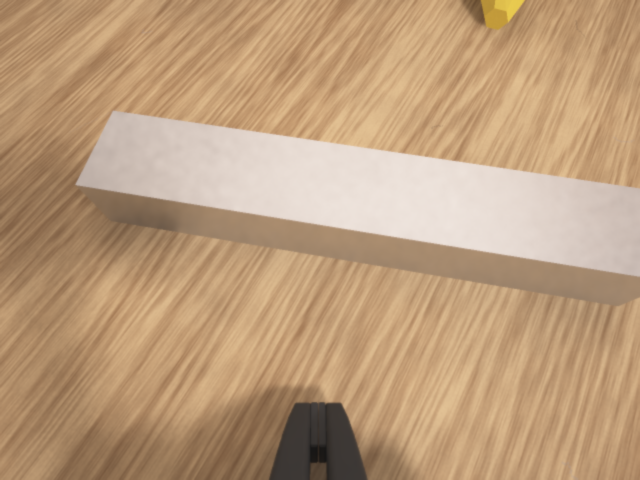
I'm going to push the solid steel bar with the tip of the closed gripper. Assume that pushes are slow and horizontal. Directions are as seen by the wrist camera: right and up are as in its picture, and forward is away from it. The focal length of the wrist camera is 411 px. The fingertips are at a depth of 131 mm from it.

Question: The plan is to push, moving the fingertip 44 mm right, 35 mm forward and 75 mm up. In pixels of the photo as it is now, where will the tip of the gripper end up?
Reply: [427, 187]

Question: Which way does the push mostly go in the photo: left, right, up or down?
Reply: up

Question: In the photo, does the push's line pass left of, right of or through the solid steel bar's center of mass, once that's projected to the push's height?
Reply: Right of it

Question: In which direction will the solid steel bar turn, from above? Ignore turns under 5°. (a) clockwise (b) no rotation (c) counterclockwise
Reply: c

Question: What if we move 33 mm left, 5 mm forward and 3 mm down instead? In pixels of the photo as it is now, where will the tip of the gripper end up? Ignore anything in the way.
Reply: [217, 413]

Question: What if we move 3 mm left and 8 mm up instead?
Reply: [307, 386]
